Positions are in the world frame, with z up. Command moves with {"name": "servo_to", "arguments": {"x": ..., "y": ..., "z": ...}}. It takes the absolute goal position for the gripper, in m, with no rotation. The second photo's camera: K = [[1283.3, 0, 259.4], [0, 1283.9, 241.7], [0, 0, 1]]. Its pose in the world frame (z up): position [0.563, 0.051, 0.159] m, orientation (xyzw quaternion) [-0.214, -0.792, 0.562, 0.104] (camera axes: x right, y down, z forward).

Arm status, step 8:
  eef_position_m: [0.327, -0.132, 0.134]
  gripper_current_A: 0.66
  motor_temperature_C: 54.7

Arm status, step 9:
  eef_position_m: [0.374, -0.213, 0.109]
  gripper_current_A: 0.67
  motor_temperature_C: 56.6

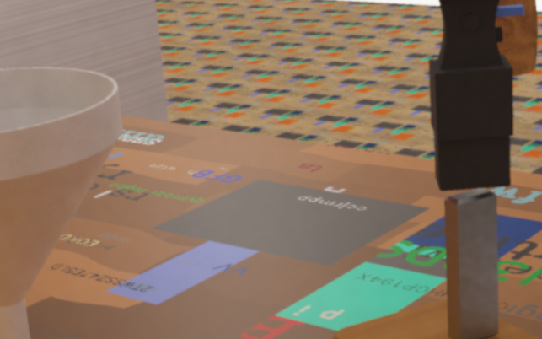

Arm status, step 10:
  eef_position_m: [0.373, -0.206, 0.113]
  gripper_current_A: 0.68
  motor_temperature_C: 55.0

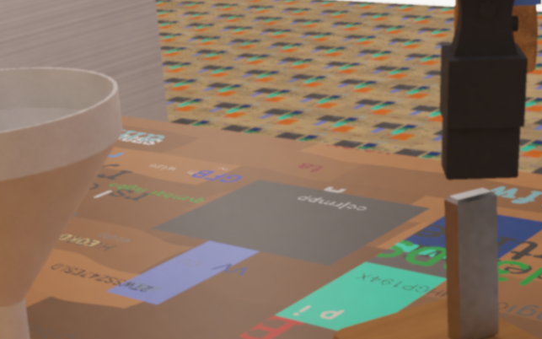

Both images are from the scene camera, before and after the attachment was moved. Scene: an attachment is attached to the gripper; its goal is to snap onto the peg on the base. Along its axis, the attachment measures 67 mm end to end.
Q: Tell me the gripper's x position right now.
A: 0.373 m
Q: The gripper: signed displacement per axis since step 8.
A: [0.046, -0.074, -0.021]
